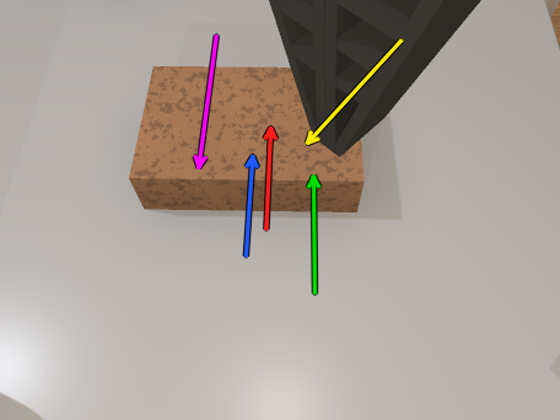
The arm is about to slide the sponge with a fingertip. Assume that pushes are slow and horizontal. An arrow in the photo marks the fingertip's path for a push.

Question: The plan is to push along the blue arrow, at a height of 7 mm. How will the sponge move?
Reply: It slides along with almost no turn.
